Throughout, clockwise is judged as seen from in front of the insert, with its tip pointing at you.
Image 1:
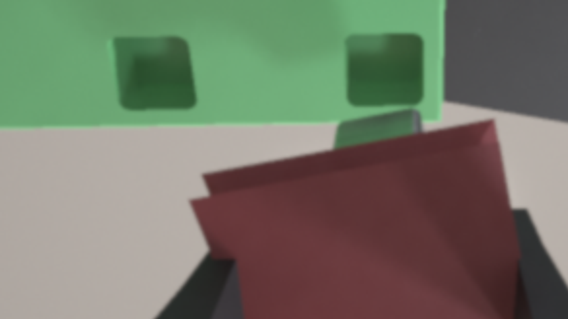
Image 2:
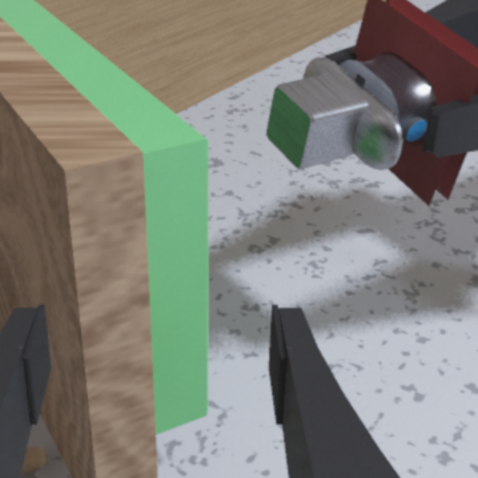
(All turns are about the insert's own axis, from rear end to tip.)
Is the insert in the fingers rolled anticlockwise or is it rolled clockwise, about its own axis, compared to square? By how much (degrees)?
Clockwise, 12°
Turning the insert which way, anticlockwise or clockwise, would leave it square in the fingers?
Anticlockwise
